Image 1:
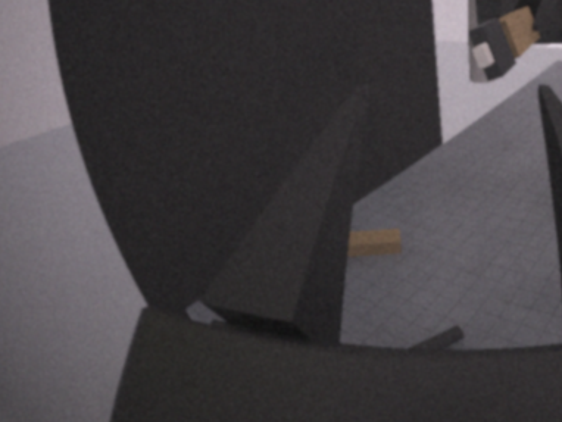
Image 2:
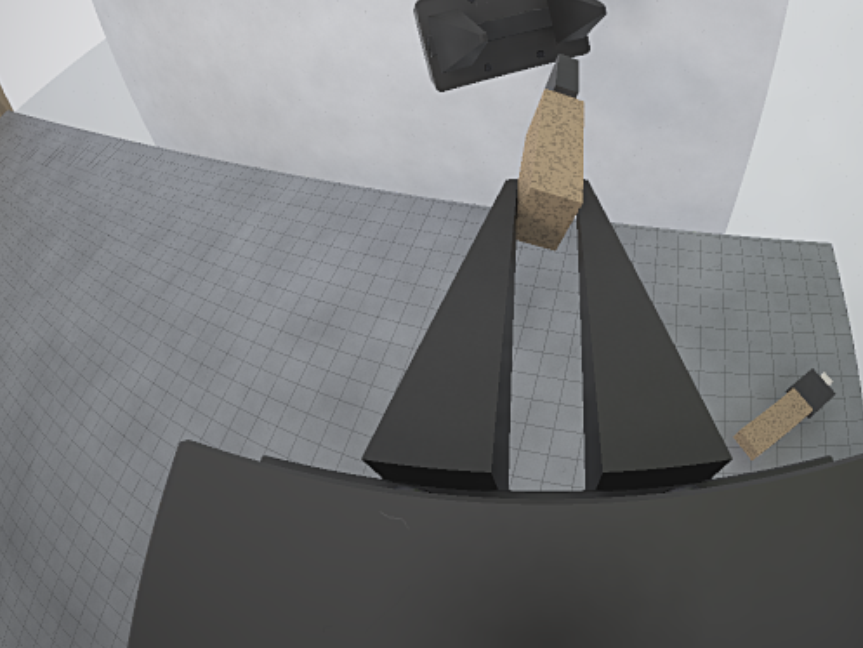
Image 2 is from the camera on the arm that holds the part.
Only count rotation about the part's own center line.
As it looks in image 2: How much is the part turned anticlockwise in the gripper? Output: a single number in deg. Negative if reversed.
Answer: -19.0
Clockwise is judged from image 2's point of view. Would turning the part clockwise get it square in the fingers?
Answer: no
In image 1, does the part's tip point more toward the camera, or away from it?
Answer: toward
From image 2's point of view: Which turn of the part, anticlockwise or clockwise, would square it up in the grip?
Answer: anticlockwise
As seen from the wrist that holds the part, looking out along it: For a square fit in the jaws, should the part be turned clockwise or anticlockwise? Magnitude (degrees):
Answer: 19.0° anticlockwise
